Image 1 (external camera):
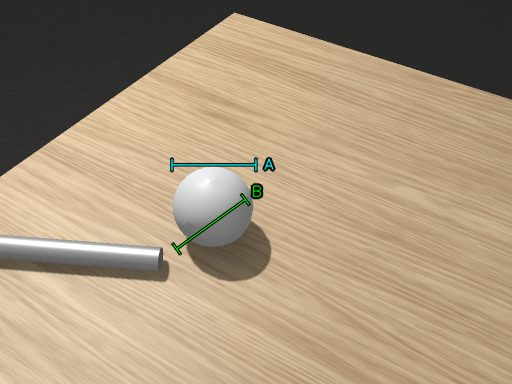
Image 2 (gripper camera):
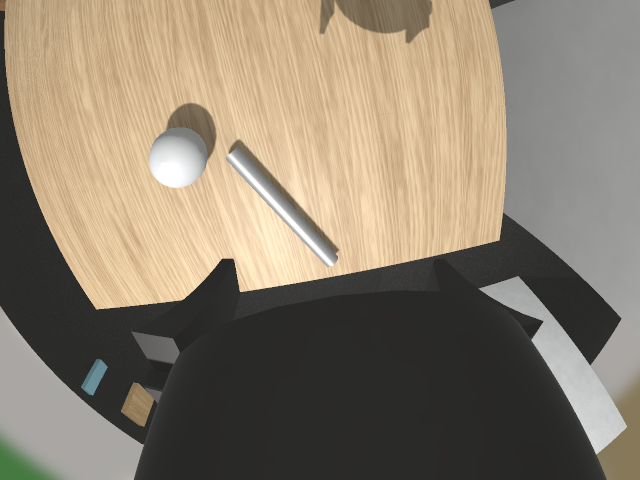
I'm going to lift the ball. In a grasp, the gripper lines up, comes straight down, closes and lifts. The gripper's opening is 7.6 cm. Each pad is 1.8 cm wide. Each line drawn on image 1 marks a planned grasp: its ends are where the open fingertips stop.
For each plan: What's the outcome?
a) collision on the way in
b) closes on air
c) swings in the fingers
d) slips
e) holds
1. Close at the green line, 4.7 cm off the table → a
